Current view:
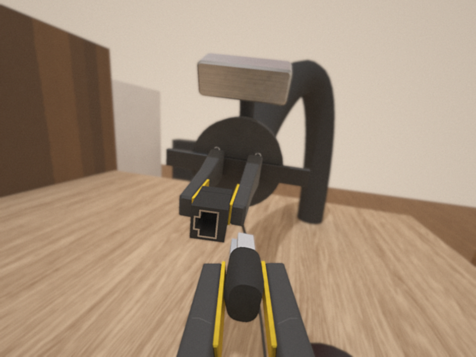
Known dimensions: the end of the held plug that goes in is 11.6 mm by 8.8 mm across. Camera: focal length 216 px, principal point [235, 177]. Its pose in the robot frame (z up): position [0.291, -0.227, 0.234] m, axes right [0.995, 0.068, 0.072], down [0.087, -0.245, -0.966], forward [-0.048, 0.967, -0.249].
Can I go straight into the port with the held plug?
No. Tilt the held plug's back end 10 degrees away from the viewer, pivoting on its tip. Twist it 4 degrees anticlockwise, as seen from its back end. Shift the held plug 17 mm to the left and 7 mm toward the viewer. Then guide it straight in.
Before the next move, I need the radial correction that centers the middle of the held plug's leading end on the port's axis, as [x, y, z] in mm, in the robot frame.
[-16.0, -0.8, 8.3]
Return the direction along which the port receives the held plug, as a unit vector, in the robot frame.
[-0.01, 1.00, 0.08]
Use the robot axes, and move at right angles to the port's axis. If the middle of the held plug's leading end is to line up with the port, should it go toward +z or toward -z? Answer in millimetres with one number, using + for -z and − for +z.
-8
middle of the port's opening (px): [208, 224]
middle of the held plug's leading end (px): [243, 245]
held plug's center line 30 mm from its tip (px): [243, 292]
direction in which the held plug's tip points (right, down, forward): [0.03, -0.16, 0.99]
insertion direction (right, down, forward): [0.06, -0.32, 0.94]
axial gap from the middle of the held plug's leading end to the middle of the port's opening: 1 mm
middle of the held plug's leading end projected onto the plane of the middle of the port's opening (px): [243, 244]
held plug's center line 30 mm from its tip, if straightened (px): [240, 306]
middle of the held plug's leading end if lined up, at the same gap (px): [207, 226]
